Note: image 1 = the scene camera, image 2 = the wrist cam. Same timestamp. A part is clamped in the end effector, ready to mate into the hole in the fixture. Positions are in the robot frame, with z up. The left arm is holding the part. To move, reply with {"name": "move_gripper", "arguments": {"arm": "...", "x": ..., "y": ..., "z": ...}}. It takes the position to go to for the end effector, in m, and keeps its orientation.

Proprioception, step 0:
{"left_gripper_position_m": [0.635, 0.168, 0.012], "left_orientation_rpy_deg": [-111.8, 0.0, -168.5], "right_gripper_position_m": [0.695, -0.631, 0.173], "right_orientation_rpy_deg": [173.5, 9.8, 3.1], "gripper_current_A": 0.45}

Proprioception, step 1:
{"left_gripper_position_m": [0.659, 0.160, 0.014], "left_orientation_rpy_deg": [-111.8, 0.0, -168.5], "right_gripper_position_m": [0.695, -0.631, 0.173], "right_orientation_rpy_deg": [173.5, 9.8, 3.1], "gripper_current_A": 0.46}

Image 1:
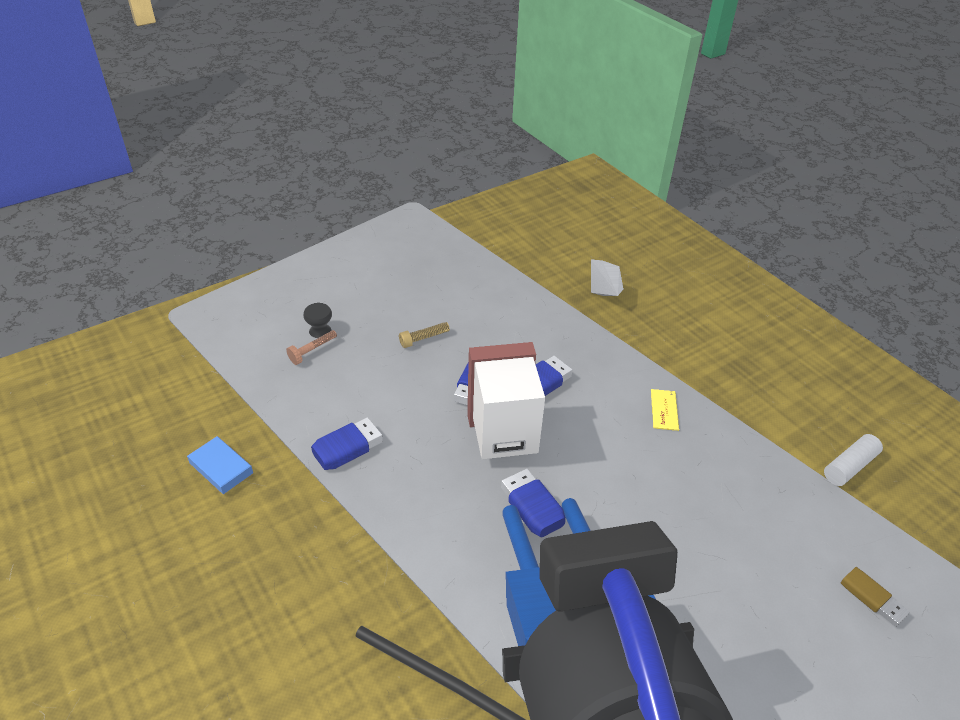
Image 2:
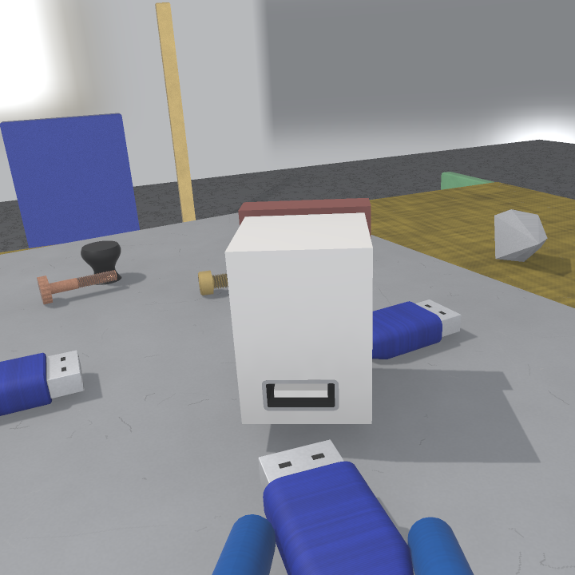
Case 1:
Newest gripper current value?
0.46 A
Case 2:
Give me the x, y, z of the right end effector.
[0.695, -0.631, 0.173]
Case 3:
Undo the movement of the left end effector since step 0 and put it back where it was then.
{"name": "move_gripper", "arguments": {"arm": "left", "x": 0.635, "y": 0.168, "z": 0.012}}
